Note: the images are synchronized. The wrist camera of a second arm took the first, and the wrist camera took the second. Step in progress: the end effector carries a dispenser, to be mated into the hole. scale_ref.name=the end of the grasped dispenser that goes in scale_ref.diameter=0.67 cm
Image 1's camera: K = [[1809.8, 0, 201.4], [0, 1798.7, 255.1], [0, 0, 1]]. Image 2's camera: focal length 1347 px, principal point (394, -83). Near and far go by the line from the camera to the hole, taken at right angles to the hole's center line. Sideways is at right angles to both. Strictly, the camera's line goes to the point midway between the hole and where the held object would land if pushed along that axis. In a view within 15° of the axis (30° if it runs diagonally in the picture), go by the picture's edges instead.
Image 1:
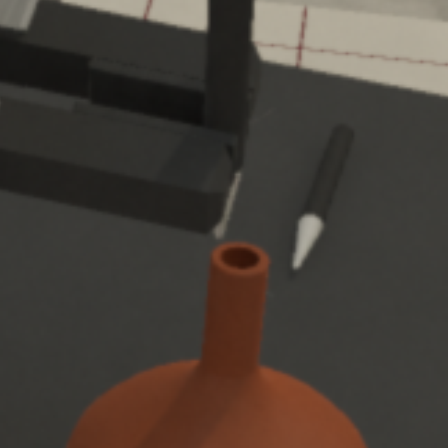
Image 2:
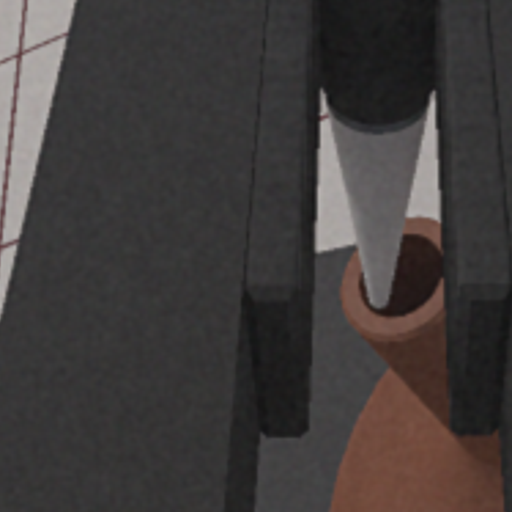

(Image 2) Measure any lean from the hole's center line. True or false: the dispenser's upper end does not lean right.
false

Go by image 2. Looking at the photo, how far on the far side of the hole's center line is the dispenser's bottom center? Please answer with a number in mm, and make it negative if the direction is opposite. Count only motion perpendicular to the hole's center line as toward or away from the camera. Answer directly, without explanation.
-3

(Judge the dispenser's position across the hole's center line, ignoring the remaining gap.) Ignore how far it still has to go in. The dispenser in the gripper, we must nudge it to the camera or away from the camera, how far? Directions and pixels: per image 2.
Away from the camera, 3 mm.

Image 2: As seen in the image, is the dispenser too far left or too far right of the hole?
Too far left

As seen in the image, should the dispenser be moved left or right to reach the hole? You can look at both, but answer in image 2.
Right

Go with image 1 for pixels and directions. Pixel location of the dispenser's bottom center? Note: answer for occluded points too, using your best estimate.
(219, 235)

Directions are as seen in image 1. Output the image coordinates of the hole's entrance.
(239, 257)

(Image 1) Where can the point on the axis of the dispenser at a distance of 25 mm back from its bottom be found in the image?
(223, 154)

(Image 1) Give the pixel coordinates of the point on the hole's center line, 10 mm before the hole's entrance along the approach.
(244, 210)

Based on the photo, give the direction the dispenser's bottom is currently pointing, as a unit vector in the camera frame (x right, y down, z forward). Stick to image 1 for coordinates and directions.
[-0.02, 0.52, 0.85]

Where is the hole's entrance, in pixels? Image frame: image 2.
(400, 274)

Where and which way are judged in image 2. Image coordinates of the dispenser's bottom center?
(378, 299)

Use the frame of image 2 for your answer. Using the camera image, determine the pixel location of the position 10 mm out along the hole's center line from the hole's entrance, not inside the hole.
(344, 206)

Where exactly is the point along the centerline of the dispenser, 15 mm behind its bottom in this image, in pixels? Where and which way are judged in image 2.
(378, 168)

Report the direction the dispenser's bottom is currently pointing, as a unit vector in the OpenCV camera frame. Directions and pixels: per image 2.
[-0.01, 0.76, 0.65]

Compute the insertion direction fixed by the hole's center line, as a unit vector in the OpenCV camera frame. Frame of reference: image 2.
[0.40, 0.66, 0.64]

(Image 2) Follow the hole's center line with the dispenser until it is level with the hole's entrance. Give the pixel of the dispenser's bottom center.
(400, 324)

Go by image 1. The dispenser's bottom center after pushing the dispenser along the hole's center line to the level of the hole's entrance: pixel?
(217, 253)
